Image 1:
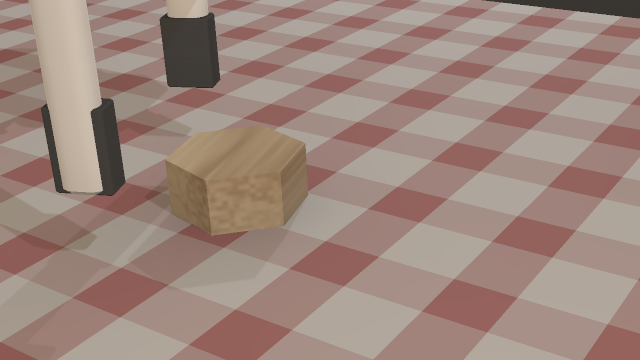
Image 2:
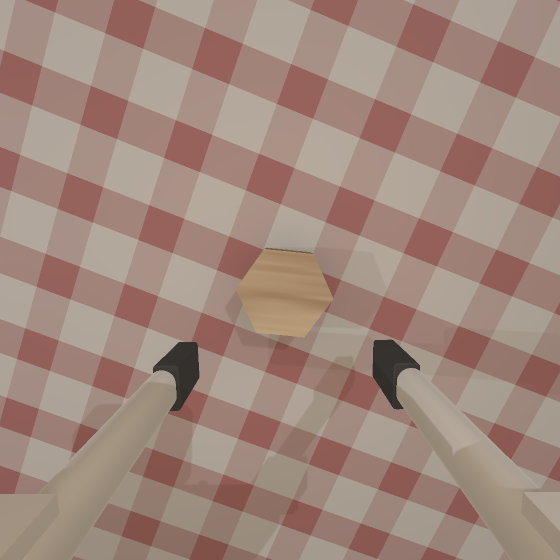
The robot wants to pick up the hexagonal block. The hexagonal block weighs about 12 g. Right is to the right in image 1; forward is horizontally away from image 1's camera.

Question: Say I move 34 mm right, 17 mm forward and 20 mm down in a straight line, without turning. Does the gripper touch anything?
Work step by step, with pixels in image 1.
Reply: Path of the gripper's tip: (149, 128) to (270, 161)
Height above the table: 23 mm to 4 mm
After 28 mm, a finger hits the hexagonal block at (208, 201).
Answer: Yes.
